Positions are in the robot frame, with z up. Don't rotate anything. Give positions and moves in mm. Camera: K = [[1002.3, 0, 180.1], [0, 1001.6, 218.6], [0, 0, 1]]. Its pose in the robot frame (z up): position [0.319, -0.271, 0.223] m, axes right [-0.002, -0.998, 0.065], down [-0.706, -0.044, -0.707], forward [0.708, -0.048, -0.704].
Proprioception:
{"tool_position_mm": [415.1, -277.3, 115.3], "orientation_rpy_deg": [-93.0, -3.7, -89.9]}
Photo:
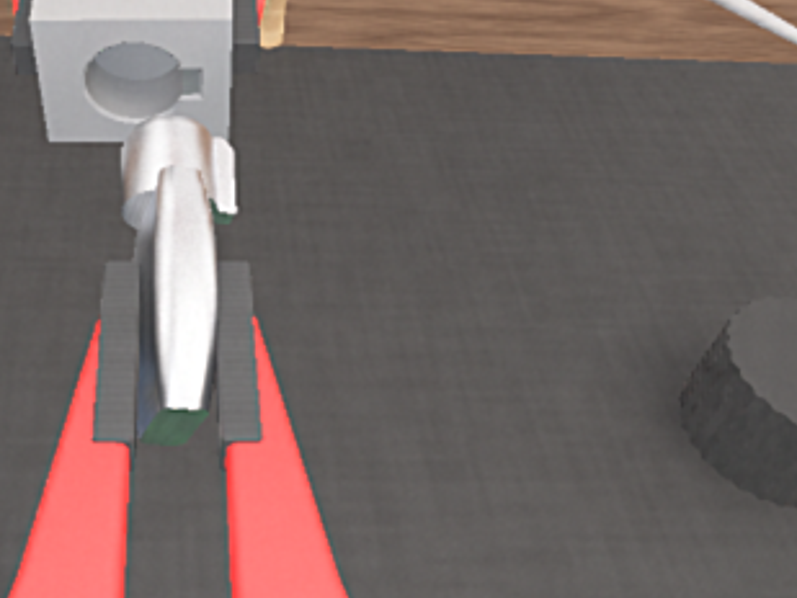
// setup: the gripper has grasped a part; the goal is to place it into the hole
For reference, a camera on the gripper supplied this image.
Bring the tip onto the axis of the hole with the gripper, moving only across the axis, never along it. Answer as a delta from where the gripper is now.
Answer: [0.0, 5.9, -0.6]
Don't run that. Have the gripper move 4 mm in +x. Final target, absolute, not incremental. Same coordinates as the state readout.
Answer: [419.1, -277.3, 115.3]
